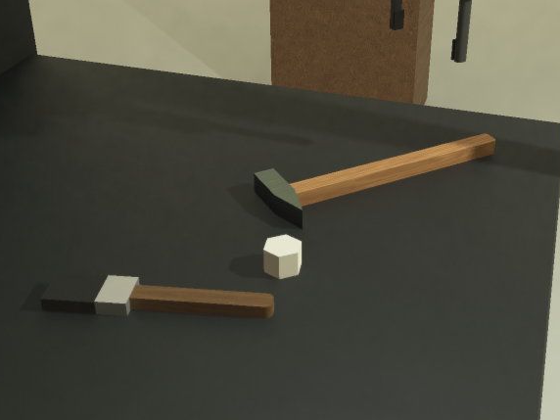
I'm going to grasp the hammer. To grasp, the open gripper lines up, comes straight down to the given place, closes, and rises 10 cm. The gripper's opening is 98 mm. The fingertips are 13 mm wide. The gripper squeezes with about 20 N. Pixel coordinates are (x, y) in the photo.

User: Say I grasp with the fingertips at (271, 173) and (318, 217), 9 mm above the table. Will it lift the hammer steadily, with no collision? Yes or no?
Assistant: Yes
